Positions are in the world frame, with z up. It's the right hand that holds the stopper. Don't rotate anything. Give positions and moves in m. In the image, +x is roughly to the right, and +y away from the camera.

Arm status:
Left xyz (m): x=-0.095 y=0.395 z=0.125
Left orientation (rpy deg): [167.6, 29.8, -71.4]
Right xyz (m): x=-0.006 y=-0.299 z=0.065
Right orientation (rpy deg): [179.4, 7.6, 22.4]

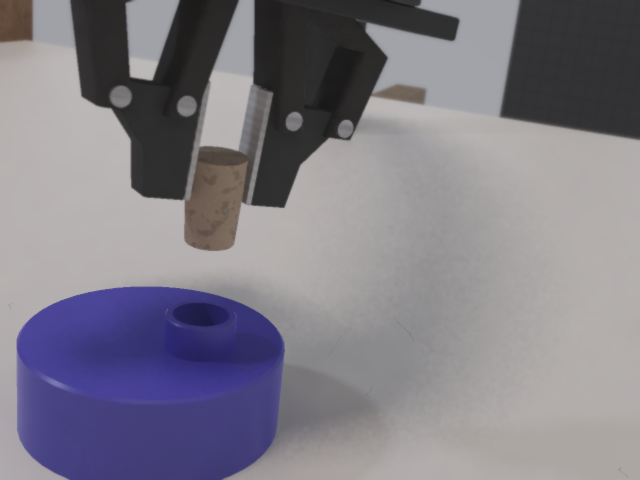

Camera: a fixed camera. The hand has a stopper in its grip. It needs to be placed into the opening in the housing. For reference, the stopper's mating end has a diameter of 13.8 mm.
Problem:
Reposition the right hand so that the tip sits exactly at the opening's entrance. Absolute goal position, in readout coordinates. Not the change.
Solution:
x=-0.007 y=-0.298 z=0.045
